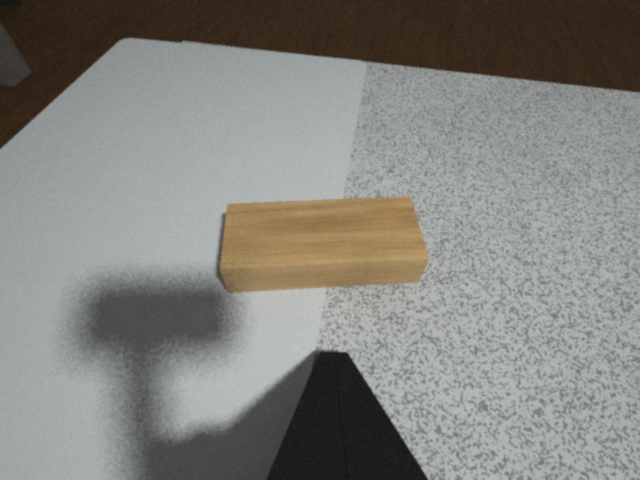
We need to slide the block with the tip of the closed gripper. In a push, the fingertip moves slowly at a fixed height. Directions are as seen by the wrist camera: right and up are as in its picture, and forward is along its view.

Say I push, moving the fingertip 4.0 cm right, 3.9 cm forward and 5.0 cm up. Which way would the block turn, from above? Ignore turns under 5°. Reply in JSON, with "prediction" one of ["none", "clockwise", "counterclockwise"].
{"prediction": "counterclockwise"}

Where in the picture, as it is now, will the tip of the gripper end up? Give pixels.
(401, 245)

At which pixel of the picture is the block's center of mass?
(322, 242)

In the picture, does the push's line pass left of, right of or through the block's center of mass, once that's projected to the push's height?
Right of it
